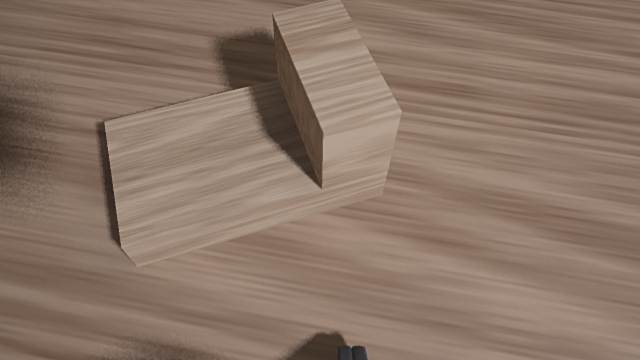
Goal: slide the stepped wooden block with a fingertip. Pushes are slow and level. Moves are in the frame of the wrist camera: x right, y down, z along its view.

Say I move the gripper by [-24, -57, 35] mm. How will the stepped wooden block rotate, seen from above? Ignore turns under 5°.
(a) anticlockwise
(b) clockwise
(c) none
c

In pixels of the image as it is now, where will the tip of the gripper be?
[280, 166]

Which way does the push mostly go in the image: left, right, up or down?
up

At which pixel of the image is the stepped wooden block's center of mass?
[272, 137]
